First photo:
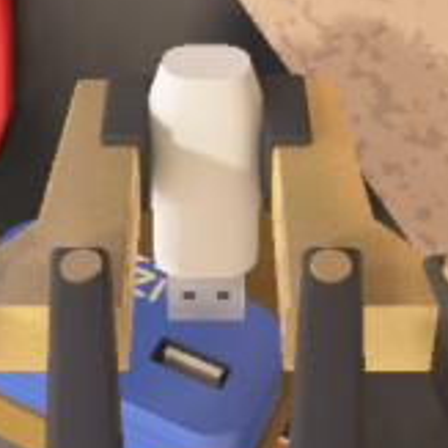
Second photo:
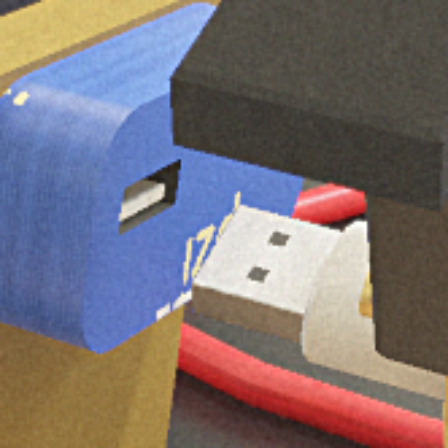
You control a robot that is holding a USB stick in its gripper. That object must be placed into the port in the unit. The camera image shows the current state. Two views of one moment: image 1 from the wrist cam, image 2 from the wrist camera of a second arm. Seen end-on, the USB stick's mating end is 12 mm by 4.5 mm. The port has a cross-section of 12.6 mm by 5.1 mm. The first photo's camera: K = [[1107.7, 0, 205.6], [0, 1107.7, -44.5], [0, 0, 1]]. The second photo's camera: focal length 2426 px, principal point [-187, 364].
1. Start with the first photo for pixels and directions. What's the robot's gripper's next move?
Tilt the USB stick's tail end 3.5° right and 2.6° towards the camera, pivoting on its tip. Turn it 25.1° clockwise, as seen from its tail end. Move the USB stick 1.6 mm left and 4.2 mm towards the camera. Then guide it straight in.
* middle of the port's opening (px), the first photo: [191, 362]
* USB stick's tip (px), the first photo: [206, 309]
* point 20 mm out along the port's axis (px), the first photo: [197, 277]
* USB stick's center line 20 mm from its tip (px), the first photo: [206, 215]
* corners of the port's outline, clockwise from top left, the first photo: [162, 335], [234, 366], [220, 391], [148, 359]
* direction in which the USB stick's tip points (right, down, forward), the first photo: [0.00, 0.86, 0.51]
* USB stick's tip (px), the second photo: [215, 258]
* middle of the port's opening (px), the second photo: [150, 196]
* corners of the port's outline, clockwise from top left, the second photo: [123, 188], [181, 157], [175, 204], [117, 236]
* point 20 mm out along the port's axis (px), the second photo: [334, 247]
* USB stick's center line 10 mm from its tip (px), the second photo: [310, 284]
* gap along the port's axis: 7.9 mm
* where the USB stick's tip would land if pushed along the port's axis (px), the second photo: [145, 238]
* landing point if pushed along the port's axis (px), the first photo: [203, 341]
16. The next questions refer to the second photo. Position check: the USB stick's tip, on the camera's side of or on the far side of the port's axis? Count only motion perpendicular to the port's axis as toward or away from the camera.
far side
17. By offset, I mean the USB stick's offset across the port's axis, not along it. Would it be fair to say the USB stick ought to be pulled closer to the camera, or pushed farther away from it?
pulled
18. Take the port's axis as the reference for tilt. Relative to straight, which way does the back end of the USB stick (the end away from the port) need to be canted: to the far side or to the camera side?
Camera side
